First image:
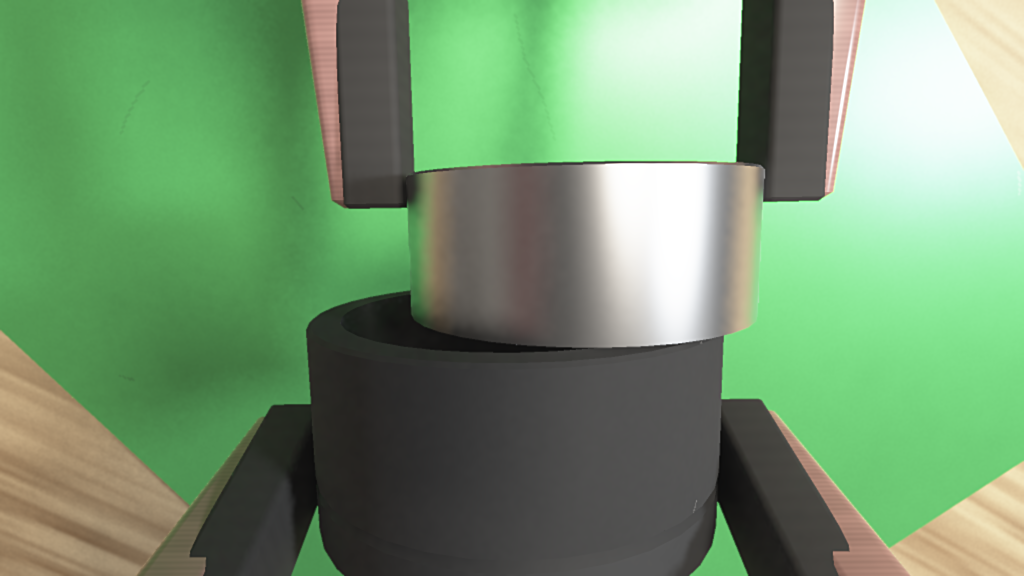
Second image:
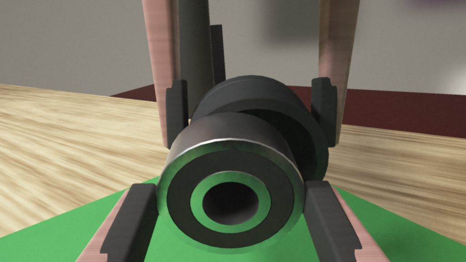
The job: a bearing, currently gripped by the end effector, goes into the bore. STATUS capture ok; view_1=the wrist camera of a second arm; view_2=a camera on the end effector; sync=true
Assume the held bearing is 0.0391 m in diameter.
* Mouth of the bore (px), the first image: [514, 309]
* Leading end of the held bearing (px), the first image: [578, 306]
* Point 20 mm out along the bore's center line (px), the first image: [511, 134]
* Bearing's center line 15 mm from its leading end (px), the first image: [578, 177]
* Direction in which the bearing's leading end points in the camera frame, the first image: [0.02, 0.99, 0.14]
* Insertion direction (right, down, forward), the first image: [0.02, 0.99, 0.14]
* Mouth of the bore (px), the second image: [254, 167]
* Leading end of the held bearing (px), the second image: [230, 169]
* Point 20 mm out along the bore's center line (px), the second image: [262, 214]
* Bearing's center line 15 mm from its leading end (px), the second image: [230, 203]
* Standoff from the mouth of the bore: 0.2 mm
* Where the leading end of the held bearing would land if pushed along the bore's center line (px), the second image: [230, 169]
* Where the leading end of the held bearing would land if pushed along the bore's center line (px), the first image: [578, 307]
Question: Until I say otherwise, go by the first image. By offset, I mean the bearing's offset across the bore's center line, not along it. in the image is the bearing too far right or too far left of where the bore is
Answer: too far right
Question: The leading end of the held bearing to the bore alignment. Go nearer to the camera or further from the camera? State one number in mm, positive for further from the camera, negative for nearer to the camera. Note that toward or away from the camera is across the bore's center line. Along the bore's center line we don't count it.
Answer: -1.2
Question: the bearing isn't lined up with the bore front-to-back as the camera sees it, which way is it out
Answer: back, away from the camera
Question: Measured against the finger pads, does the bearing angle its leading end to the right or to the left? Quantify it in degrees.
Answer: 0°
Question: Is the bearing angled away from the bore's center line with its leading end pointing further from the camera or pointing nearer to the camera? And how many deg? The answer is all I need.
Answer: 0°
